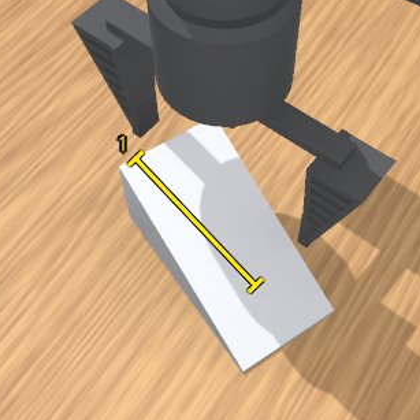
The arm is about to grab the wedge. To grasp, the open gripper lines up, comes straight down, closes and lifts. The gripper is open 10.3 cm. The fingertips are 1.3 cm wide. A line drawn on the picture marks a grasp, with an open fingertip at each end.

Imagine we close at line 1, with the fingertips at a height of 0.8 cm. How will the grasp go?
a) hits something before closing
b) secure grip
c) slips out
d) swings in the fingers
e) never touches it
a
